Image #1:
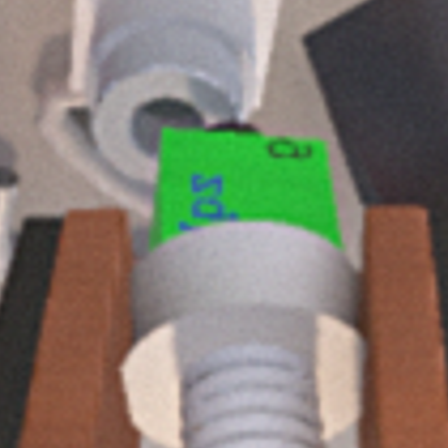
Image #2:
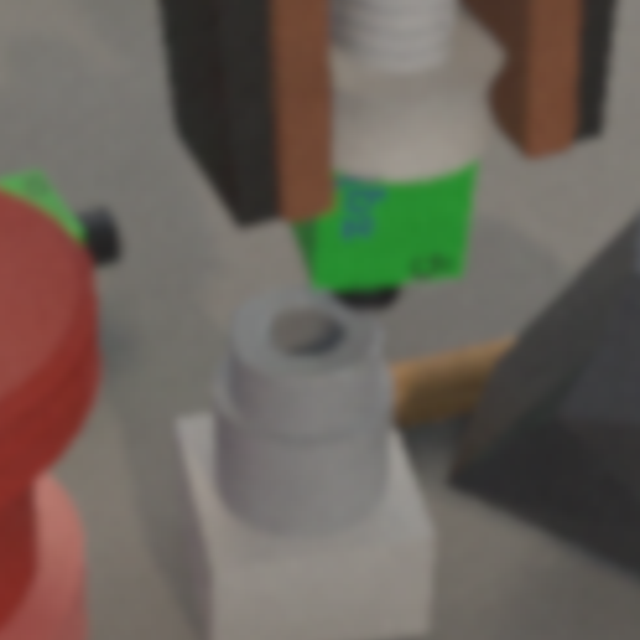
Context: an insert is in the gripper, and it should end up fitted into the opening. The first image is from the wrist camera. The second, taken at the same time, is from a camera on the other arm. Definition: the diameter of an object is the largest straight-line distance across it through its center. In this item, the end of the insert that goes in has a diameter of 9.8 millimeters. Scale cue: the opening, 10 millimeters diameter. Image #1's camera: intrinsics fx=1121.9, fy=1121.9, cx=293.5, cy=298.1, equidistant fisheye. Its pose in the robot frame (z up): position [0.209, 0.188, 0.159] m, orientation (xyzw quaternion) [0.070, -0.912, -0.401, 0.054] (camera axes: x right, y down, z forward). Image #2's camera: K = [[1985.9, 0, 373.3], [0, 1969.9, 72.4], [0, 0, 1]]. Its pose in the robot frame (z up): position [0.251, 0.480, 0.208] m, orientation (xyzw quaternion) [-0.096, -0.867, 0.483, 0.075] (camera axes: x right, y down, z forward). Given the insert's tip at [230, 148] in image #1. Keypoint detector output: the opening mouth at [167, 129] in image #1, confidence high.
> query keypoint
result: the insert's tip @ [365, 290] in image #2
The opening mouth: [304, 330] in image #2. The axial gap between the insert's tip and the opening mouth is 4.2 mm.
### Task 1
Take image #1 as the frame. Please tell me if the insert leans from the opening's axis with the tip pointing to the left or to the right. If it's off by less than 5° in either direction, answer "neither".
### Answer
neither
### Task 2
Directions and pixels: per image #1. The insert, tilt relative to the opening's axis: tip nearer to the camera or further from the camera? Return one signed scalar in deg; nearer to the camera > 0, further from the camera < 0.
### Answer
1
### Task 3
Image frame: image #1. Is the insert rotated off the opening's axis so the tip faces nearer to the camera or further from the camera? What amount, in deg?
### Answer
Nearer, 1°
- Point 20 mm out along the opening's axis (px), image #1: [160, 235]
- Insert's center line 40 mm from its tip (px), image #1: [249, 400]
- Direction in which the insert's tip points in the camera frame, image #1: [-0.09, -0.75, 0.66]
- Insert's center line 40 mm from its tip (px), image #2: [392, 29]
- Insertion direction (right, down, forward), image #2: [-0.04, 0.85, 0.52]
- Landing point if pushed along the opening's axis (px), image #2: [364, 315]
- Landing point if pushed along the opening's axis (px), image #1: [230, 127]
